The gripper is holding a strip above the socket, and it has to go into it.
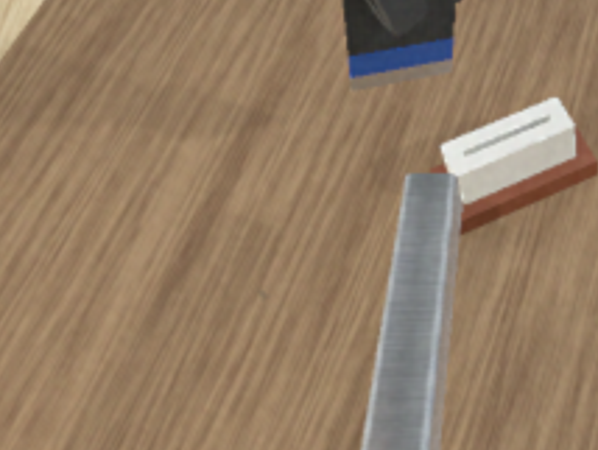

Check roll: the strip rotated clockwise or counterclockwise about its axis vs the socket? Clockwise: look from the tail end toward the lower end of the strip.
Clockwise

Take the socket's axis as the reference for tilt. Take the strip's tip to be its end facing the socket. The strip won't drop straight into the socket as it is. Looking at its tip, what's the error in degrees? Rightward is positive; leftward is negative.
-11°

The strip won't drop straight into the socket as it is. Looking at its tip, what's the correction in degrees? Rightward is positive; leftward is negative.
+11°

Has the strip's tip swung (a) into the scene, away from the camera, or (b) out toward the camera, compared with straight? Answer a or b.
a

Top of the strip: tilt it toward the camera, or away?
Away
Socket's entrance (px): (507,134)
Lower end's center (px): (402,80)
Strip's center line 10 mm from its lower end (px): (401,46)
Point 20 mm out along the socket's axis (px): (495,72)
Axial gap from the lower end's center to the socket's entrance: 22 mm
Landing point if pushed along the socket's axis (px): (425,148)
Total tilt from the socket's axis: 13 degrees
